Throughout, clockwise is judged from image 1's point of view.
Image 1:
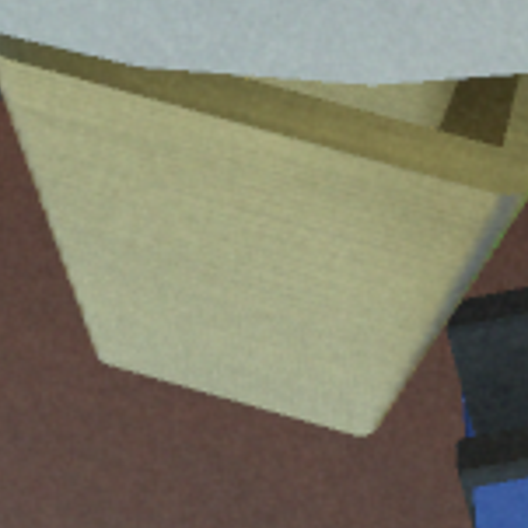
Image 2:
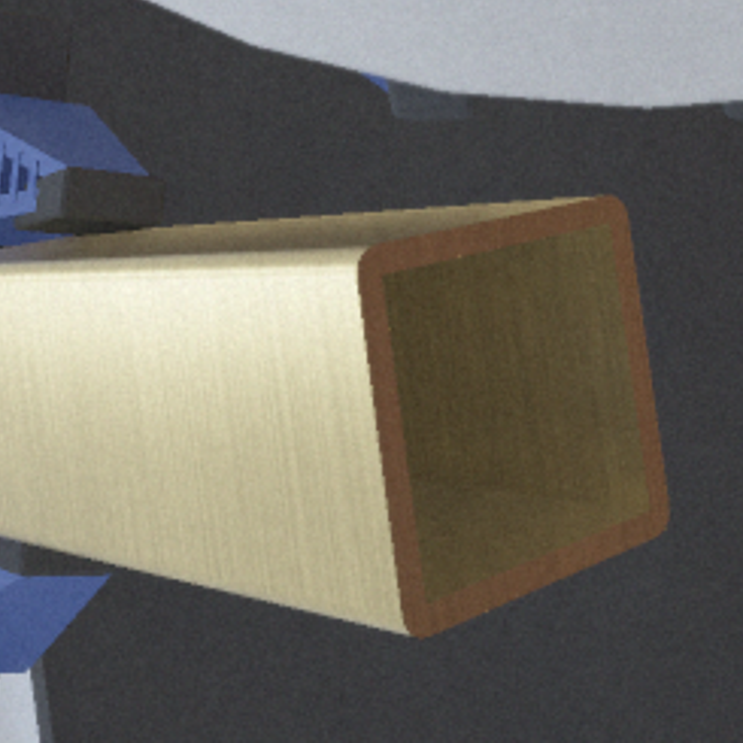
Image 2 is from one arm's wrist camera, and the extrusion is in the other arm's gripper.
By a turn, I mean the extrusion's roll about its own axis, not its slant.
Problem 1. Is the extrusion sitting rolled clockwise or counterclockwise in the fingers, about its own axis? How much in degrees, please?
15° clockwise

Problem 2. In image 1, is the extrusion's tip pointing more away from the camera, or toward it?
Away
